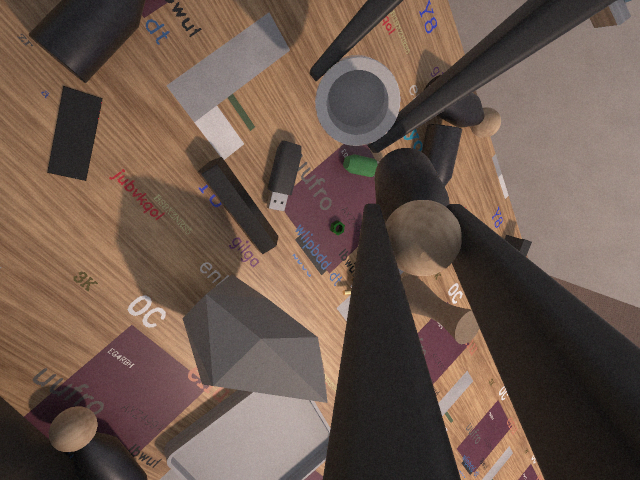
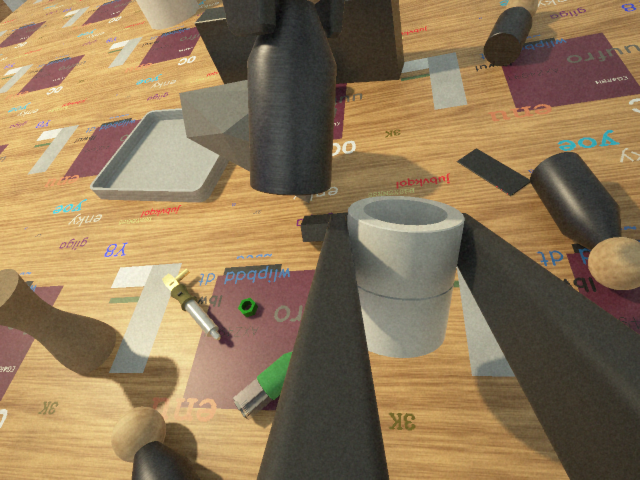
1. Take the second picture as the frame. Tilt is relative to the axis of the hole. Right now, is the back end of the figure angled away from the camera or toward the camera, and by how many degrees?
Away from the camera, 2 degrees
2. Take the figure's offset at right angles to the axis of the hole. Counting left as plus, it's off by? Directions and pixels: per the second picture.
39.2 mm
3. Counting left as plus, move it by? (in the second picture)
-39.2 mm
